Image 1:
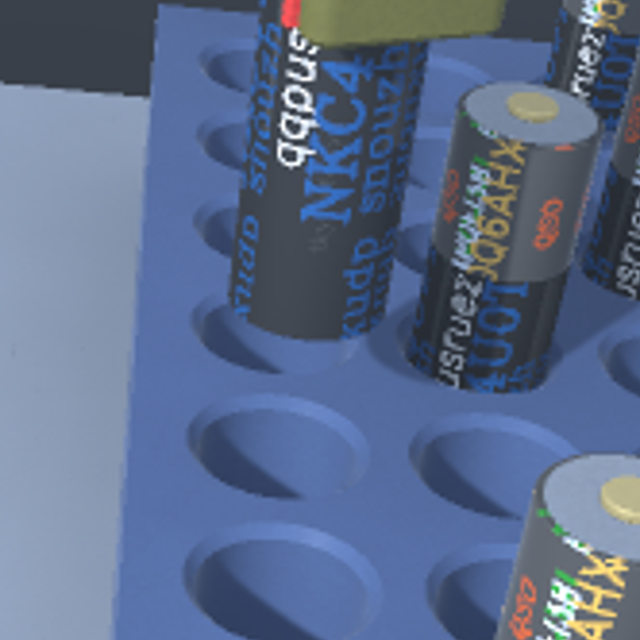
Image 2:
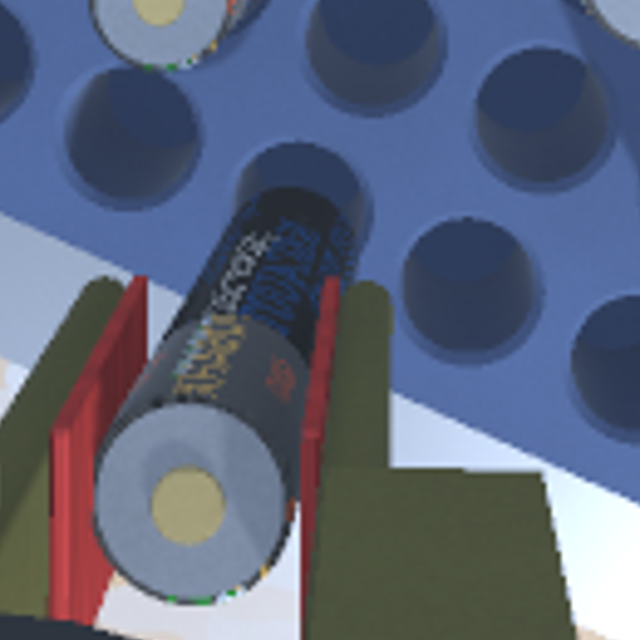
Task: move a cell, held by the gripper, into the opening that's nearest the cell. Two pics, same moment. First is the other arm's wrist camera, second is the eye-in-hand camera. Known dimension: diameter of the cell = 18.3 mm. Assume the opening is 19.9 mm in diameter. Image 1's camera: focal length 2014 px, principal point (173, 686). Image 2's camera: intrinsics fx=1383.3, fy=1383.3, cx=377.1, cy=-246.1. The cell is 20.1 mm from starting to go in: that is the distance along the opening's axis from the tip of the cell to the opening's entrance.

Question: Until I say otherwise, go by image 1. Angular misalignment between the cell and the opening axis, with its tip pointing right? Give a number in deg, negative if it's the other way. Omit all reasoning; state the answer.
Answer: 1

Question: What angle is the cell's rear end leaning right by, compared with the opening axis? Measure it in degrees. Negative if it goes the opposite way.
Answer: -1

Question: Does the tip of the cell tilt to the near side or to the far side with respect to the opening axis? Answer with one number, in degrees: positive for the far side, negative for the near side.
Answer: -2

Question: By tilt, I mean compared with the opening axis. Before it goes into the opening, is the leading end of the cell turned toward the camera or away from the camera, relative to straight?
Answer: toward

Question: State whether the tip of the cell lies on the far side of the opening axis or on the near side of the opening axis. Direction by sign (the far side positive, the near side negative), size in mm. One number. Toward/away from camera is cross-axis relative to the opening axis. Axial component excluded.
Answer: -0.6
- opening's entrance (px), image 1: (278, 444)
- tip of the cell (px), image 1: (306, 304)
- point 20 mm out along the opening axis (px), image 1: (300, 301)
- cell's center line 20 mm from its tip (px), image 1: (328, 141)
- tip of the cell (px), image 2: (290, 254)
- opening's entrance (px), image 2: (297, 211)
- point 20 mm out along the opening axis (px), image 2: (283, 257)
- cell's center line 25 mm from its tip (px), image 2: (261, 326)
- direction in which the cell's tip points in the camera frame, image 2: [0.07, 0.03, 1.00]
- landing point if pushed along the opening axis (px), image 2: (302, 209)
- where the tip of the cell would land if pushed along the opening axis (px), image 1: (283, 448)

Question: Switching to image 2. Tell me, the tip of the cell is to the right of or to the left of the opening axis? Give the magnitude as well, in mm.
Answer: 0.7 mm right
